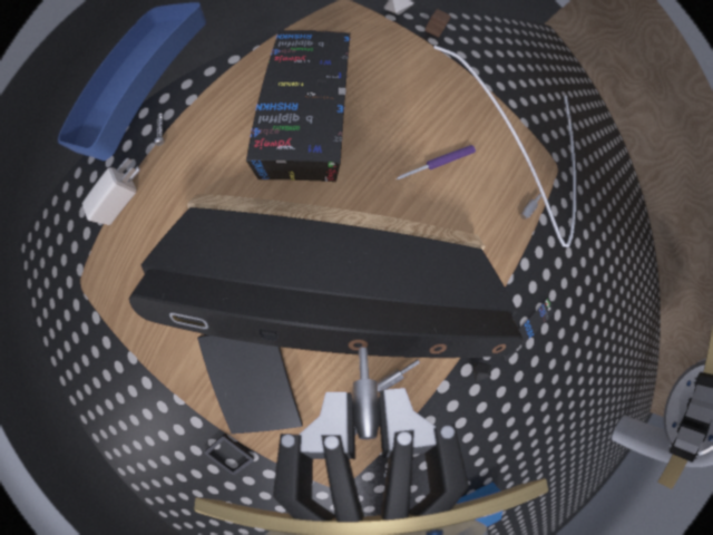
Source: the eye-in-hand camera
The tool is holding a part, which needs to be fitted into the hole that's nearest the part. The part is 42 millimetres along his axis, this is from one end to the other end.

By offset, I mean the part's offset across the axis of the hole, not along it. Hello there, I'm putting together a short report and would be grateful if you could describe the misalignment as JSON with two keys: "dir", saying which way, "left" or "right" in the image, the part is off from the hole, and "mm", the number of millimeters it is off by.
{"dir": "right", "mm": 2}
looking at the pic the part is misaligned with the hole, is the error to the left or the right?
to the right
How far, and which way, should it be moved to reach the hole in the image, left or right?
2 mm left
